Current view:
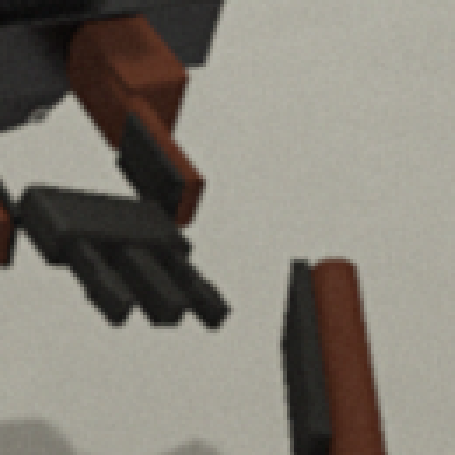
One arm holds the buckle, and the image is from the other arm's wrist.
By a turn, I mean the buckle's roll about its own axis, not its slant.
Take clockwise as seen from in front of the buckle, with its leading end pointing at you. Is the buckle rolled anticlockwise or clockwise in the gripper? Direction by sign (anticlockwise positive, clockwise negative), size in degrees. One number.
-22
